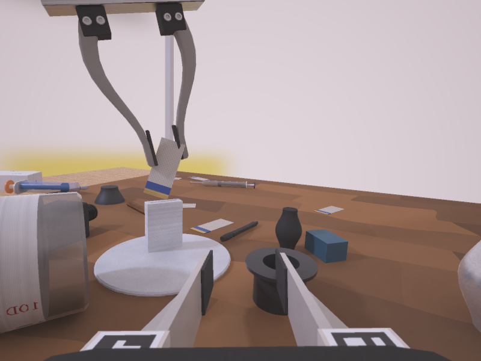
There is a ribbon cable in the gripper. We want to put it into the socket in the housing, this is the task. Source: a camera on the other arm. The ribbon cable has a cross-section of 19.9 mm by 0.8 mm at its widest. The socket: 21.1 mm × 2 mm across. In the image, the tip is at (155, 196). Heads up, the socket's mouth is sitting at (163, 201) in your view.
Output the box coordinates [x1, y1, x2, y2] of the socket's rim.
[150, 199, 177, 202]

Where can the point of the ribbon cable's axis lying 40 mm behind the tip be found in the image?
(171, 148)

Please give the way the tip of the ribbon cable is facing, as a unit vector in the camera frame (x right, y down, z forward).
[-0.31, 0.95, -0.01]

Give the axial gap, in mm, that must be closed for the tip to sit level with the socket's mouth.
3 mm

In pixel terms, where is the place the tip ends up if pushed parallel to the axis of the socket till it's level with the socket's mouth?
(155, 199)

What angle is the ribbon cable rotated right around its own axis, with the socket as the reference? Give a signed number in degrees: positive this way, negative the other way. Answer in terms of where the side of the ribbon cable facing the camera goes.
-30.2

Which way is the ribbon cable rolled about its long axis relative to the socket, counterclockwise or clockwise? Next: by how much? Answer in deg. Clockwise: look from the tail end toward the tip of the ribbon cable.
clockwise, 30.2°

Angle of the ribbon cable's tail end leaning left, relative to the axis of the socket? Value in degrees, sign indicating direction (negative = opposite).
-17.7

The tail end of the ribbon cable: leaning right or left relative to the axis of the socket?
right

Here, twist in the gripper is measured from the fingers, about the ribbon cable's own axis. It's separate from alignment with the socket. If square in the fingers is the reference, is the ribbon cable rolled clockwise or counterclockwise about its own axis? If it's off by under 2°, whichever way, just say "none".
clockwise

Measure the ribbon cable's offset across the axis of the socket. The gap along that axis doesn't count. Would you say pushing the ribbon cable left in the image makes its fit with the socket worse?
Yes

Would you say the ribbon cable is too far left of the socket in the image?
Yes

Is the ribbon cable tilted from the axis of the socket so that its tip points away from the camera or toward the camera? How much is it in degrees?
toward, 5.6°

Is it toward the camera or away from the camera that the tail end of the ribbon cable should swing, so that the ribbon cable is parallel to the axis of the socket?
toward

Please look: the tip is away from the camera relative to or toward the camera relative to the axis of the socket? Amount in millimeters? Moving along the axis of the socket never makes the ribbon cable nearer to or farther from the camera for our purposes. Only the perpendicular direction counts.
Can't tell exactly from this view: probably between 4 mm toward and 10 mm away. I'd look again from closer, or from another side.

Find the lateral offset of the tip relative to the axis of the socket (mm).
8 mm
